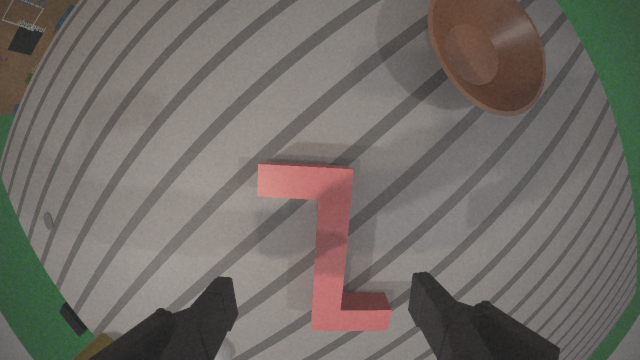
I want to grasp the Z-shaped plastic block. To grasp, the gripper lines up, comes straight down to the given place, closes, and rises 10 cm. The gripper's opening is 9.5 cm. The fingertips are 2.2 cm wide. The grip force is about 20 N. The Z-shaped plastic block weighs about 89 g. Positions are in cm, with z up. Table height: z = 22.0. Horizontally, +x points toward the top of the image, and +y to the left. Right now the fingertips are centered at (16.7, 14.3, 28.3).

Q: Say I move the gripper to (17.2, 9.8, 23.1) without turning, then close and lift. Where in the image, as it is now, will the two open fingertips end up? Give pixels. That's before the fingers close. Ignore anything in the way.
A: (318, 253) and (444, 245)

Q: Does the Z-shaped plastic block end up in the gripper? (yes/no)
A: no
